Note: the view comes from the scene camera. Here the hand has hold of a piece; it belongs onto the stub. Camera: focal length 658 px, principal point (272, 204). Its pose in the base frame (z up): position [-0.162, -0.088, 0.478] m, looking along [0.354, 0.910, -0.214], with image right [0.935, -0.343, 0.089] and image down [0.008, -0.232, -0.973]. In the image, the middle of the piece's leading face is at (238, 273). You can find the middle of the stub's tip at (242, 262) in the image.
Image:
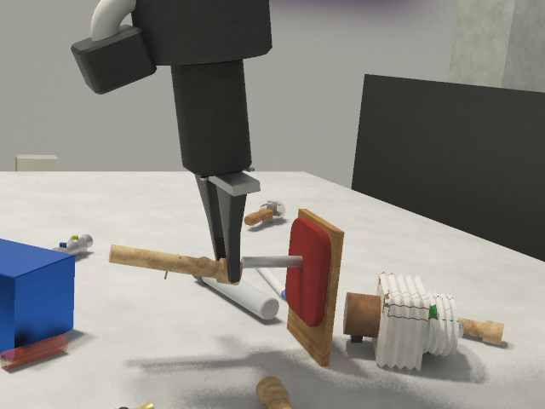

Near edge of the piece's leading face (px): (242, 273)
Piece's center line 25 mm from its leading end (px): (199, 267)
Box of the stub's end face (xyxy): [240, 256, 244, 268]
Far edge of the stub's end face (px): (240, 262)
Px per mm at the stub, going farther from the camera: 0.5
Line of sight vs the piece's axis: 73°
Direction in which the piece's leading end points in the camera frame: [0.93, 0.18, 0.32]
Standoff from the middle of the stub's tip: 3.1 mm
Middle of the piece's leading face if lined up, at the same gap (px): (237, 262)
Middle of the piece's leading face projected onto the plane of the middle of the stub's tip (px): (243, 273)

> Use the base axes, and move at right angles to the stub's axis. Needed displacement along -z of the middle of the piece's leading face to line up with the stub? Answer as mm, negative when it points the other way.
-5.7

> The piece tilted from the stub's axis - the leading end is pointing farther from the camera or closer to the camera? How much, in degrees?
1° closer

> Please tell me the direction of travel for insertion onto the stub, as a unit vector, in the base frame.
[1.00, 0.00, 0.00]

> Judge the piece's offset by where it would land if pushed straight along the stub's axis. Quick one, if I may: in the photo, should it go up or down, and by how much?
Up, 6.4 mm

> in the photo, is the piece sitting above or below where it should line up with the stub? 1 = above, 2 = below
2

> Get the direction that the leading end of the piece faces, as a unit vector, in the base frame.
[0.98, -0.07, -0.16]

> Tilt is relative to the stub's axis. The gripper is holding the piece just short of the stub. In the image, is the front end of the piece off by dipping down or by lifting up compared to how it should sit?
down

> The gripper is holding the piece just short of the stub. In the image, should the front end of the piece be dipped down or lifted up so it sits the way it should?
up

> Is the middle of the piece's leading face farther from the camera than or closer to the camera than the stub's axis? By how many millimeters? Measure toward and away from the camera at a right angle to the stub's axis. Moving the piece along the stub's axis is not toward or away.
1.1 mm closer
